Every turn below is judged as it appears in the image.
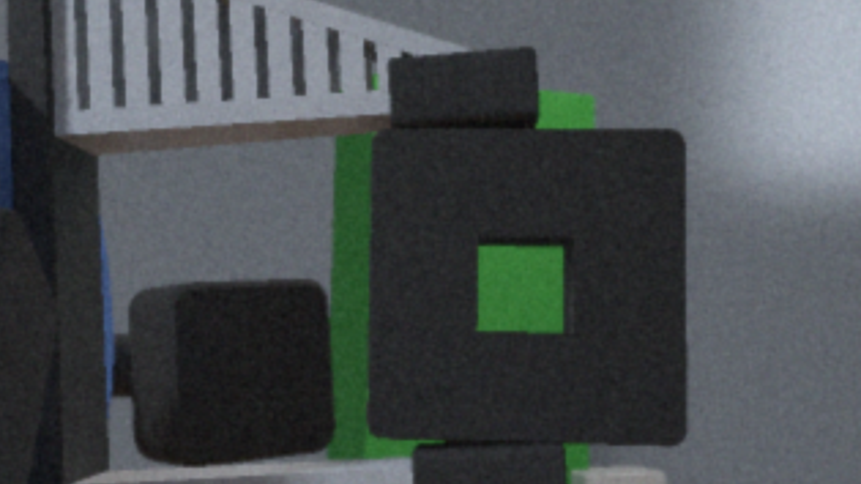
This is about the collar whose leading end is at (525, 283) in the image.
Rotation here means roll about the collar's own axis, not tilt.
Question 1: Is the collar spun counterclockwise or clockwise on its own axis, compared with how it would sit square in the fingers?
clockwise

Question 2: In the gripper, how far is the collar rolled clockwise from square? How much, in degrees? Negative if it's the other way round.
4
